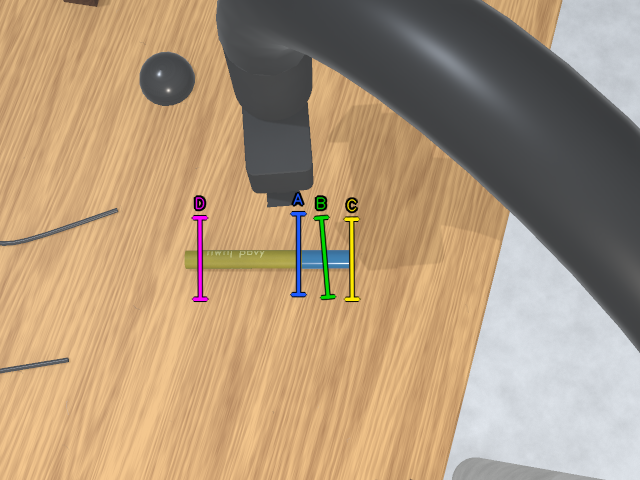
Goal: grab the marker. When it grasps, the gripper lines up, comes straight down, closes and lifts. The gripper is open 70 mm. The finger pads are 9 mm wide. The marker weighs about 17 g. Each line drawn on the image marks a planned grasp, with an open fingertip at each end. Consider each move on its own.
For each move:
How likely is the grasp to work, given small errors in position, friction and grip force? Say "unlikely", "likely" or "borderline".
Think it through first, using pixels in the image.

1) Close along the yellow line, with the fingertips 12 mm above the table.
Open fingertips: (352, 299) and (351, 219)
Way in: clear.
The fingers overlap it by 5 mm from their tips.
They meet a corner or a slope.
That's too steep for friction to hold.
Answer: unlikely

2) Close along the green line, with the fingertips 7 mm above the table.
Open fingertips: (321, 217) and (328, 297)
Way in: clear.
The fingers overlap it by 9 mm from their tips.
Width at the pads: 16 mm
Once gripped, the pads press on it head-on.
Weight: about 17 g
Center of mass: (267, 259), 49 mm horizontally from the middle of where it's gripped
The pads can hold that.
Answer: likely
